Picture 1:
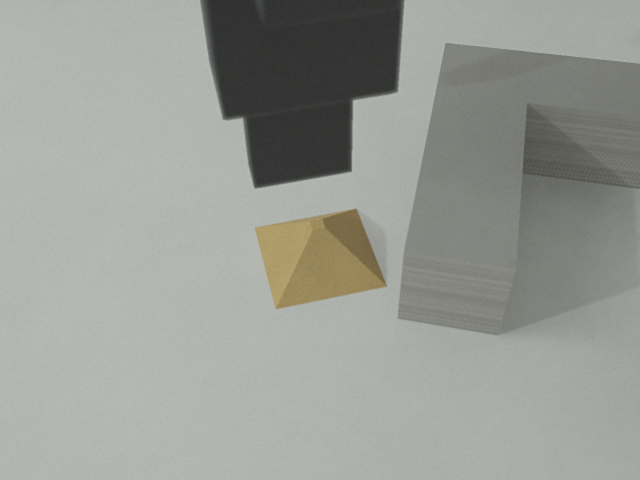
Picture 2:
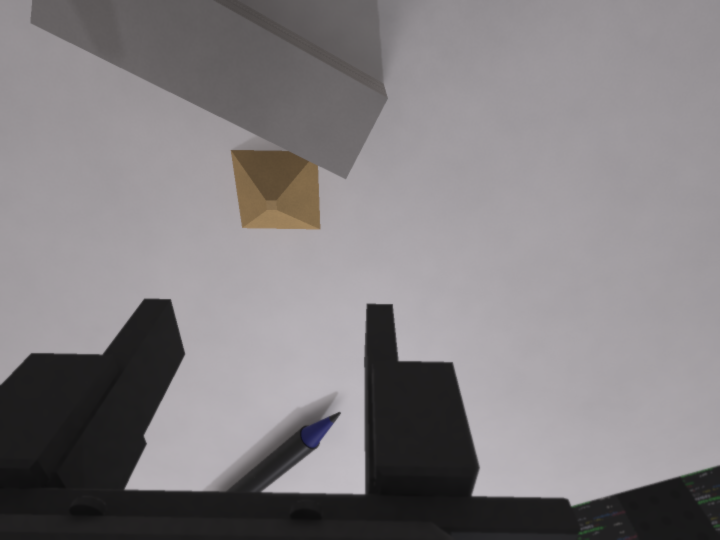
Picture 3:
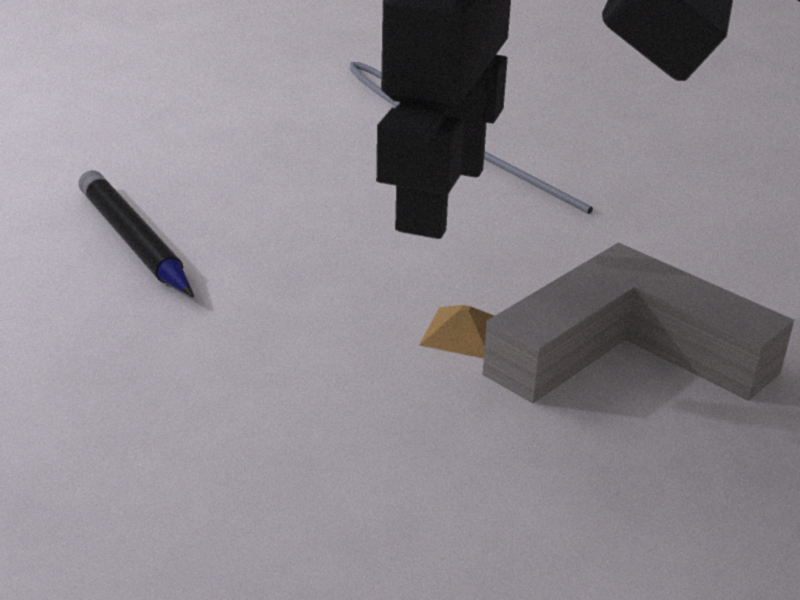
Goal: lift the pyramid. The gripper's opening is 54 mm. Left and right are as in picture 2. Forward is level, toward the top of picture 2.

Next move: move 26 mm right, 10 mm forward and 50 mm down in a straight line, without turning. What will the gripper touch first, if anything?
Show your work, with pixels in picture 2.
Path of the gripper's tip: (273, 325) to (361, 221)
Height above the table: 75 mm to 25 mm
Nothing is in the way.
Answer: Nothing
